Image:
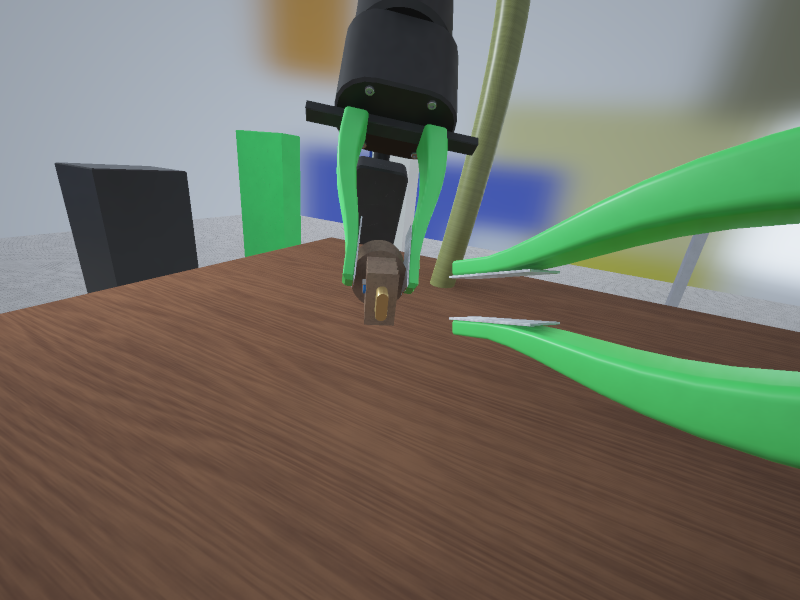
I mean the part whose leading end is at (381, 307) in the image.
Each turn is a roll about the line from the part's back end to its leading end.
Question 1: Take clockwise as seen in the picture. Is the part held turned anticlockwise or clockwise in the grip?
Anticlockwise
